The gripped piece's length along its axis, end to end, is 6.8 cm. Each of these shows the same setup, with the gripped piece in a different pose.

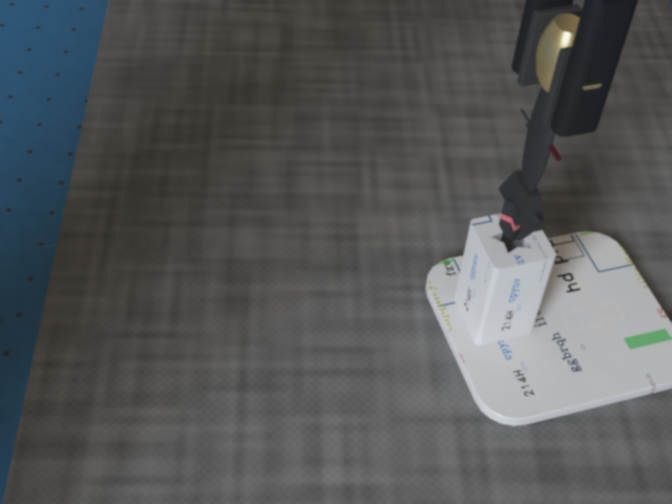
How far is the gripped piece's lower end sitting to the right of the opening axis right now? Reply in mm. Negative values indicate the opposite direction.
0

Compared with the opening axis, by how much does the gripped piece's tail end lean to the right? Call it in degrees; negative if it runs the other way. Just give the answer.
0

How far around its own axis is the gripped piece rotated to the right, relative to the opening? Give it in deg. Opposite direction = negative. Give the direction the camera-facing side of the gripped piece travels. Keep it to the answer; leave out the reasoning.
0

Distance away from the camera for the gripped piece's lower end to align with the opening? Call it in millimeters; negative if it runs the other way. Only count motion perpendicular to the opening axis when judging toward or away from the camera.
0

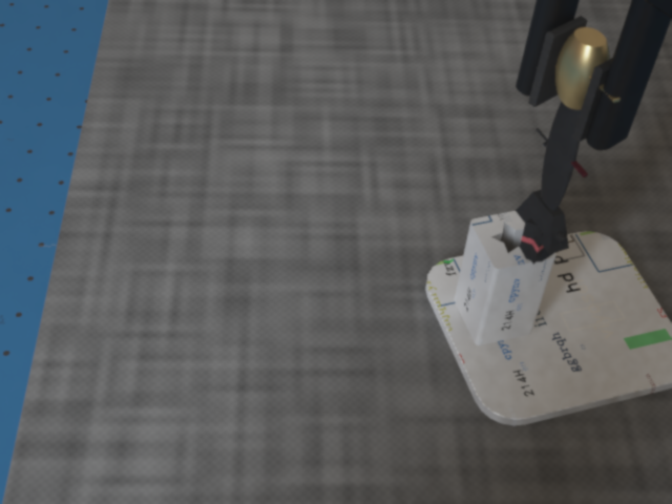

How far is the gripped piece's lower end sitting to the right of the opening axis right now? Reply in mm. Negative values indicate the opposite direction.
+7

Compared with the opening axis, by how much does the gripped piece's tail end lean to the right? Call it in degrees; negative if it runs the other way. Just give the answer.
-2

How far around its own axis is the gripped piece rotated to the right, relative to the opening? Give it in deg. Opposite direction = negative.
+6

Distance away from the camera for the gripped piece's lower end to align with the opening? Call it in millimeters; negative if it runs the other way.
+6

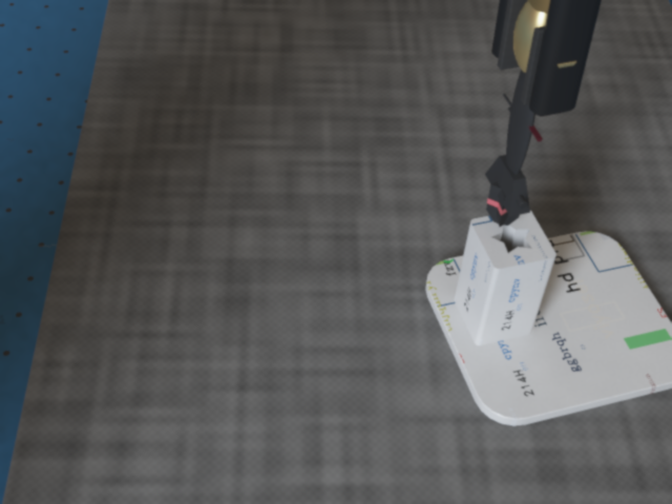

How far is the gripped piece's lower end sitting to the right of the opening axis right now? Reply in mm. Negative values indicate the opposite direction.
-4

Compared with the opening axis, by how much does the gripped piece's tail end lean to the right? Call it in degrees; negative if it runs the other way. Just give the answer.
-2

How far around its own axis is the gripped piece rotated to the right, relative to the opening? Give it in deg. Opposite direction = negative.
0

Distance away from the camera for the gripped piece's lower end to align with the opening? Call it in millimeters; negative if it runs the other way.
-5

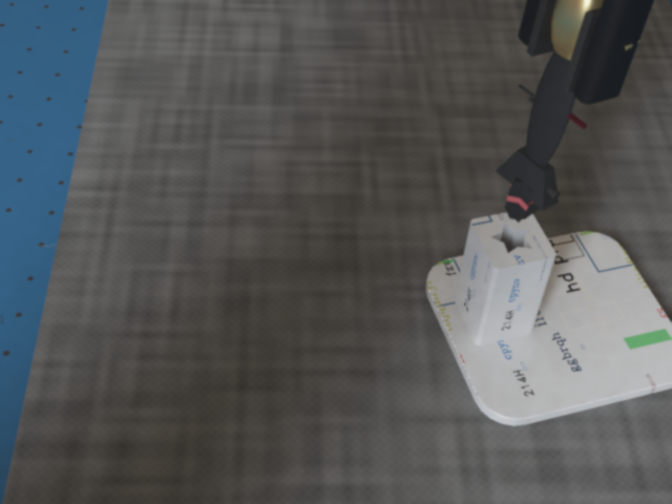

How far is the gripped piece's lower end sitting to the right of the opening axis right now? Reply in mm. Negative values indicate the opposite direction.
0

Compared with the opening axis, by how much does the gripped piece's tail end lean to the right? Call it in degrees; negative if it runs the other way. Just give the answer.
+2

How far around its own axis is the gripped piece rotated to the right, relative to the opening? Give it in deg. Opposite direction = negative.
+21

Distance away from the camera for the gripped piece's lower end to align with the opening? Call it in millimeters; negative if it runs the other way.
+3

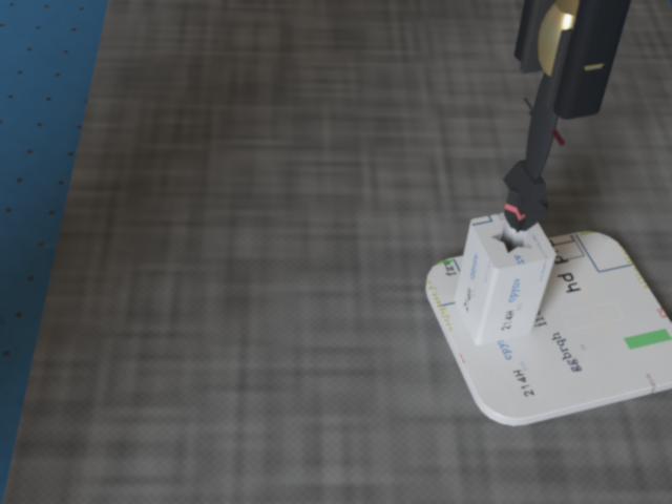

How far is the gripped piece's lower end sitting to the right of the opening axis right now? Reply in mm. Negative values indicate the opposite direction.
+1

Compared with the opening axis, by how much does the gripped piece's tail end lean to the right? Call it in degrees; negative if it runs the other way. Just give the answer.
-1

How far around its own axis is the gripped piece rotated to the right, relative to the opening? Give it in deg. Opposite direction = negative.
0

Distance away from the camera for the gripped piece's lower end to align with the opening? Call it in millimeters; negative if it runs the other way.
-3

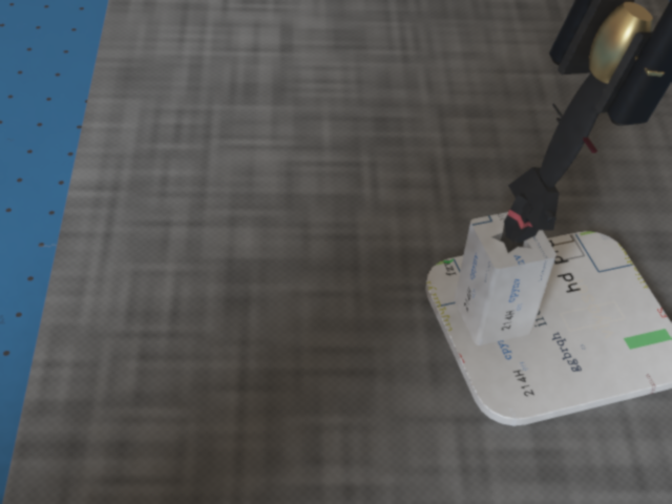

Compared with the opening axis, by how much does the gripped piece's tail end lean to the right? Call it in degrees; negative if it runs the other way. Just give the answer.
+11

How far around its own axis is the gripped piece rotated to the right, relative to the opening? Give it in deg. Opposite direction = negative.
-1

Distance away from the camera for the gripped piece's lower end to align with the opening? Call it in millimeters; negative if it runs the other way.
+4

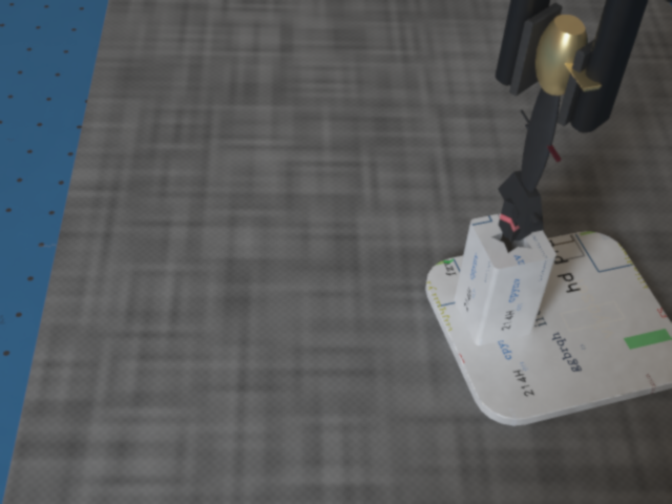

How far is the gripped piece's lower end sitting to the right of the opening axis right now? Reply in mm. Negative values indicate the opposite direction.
0

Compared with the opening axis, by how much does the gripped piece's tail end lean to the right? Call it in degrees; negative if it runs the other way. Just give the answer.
0

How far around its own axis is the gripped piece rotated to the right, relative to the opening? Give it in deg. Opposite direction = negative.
0

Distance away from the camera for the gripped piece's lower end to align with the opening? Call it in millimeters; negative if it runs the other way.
0

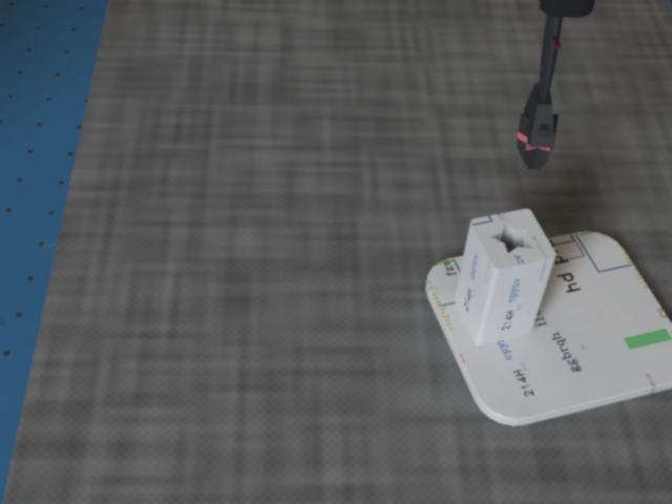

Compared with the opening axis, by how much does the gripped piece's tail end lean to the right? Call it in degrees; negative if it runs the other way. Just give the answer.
-6

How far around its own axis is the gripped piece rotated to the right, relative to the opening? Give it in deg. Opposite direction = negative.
-21

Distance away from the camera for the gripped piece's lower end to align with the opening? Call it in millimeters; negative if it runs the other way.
+2
